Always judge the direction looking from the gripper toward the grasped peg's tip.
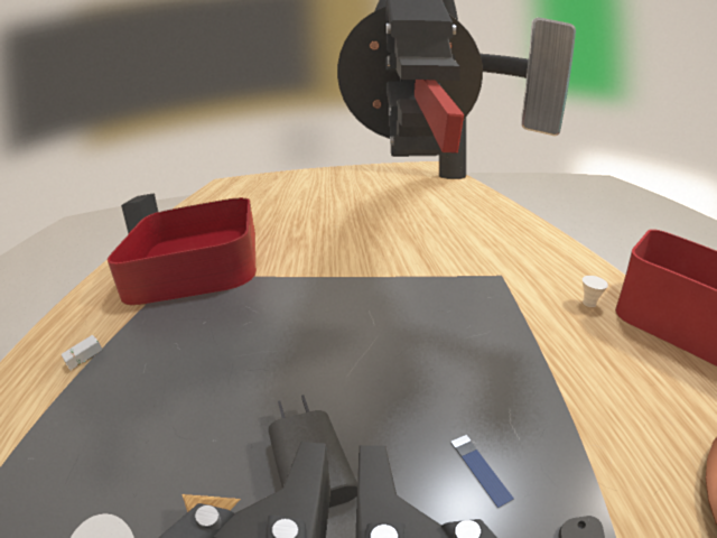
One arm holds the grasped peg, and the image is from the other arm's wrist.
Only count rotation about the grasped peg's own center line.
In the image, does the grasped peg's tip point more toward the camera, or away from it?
Toward
